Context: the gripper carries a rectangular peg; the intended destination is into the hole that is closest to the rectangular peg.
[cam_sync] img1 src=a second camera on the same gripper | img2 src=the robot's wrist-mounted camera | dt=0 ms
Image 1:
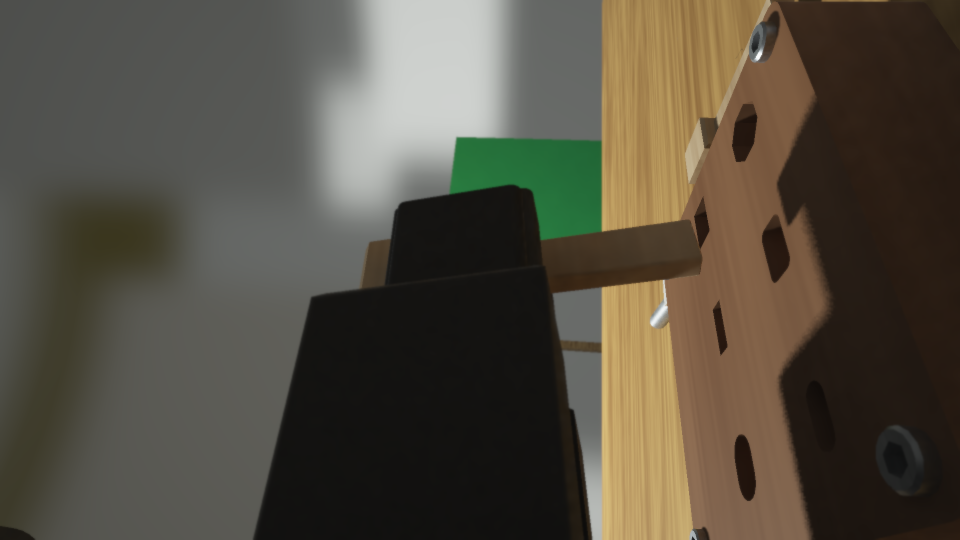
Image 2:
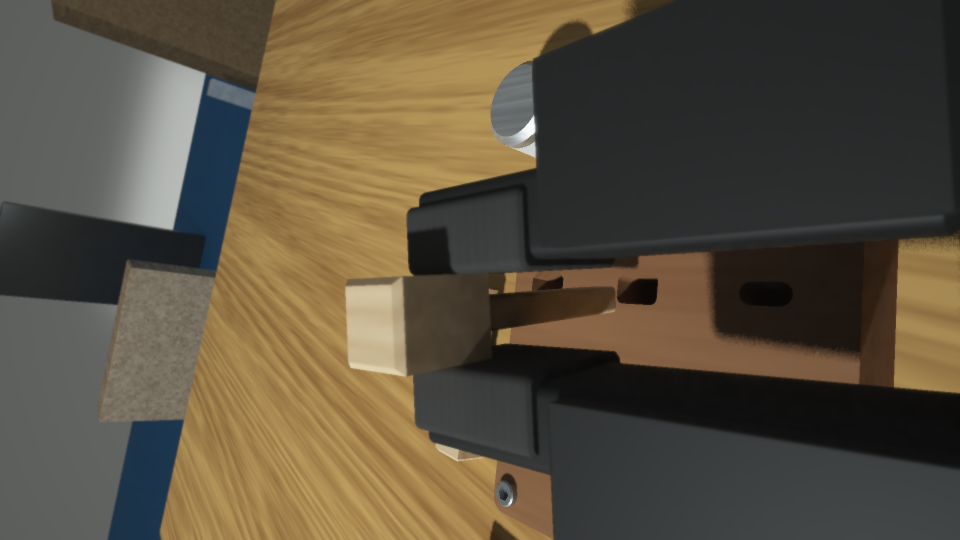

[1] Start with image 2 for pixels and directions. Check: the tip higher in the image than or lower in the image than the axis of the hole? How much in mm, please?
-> 3.7 mm lower
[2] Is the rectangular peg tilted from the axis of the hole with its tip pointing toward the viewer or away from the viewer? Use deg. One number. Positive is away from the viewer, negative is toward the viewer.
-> 8
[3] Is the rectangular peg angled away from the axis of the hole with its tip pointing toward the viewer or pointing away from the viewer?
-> Away
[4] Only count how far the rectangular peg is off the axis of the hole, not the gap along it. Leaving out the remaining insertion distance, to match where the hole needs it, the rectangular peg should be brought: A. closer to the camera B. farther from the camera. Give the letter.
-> A
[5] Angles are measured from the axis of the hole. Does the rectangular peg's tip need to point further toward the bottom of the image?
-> Yes
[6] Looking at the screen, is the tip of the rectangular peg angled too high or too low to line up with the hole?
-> Too high
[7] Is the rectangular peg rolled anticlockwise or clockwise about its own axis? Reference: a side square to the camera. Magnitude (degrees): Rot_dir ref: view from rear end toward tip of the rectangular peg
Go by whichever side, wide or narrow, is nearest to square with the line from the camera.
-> 6° clockwise
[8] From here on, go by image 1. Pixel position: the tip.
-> (694, 246)
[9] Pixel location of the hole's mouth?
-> (775, 248)
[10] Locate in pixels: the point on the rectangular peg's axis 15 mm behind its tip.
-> (602, 259)
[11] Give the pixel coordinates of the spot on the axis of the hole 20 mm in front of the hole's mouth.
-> (643, 242)
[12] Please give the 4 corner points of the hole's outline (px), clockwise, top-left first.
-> (776, 209), (791, 262), (773, 286), (760, 235)
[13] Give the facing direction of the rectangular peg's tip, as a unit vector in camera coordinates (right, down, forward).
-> [0.98, -0.13, -0.17]
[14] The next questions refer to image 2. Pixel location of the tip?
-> (597, 299)
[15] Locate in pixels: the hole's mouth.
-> (636, 289)
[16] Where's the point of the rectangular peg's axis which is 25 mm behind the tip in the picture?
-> (521, 307)
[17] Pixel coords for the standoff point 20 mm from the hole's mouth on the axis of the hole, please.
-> (578, 277)
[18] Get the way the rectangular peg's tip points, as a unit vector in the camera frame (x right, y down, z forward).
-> [0.69, -0.02, 0.73]
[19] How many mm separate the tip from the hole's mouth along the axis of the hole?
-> 10.9 mm
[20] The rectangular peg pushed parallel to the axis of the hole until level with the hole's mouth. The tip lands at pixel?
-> (626, 304)
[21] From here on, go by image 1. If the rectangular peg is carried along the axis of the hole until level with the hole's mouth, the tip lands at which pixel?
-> (763, 250)
